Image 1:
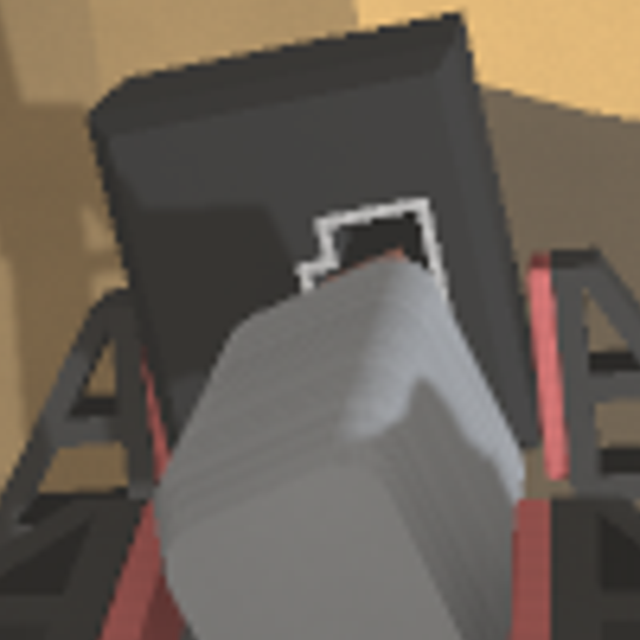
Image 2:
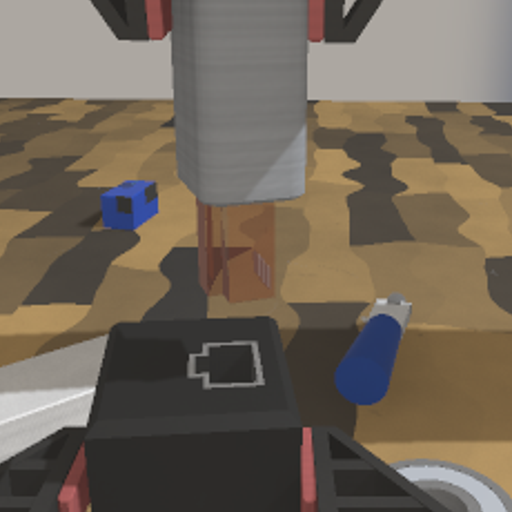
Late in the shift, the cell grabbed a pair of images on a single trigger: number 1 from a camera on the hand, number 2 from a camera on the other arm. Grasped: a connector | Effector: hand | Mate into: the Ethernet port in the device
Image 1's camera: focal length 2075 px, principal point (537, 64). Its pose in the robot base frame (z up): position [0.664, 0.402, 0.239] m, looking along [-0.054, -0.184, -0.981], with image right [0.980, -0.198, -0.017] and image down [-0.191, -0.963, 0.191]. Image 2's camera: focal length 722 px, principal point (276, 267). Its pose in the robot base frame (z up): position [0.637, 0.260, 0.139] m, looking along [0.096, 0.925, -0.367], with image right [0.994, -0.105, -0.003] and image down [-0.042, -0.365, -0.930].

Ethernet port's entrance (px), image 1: (389, 292)
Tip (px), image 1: (394, 336)
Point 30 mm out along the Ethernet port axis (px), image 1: (352, 434)
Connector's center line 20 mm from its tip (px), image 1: (369, 439)
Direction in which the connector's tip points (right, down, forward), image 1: [0.01, -0.19, 0.98]
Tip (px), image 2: (240, 286)
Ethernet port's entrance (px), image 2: (231, 363)
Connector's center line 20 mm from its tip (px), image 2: (238, 151)
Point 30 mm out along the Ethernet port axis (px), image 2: (228, 170)
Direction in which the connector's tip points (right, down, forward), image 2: [0.00, 0.93, 0.37]
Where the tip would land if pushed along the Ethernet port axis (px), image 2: (241, 361)
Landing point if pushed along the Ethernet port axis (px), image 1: (406, 284)
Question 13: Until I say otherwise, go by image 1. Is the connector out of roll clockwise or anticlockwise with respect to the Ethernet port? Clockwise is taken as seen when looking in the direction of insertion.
Anticlockwise
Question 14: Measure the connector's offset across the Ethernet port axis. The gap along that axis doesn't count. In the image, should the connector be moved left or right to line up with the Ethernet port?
Left
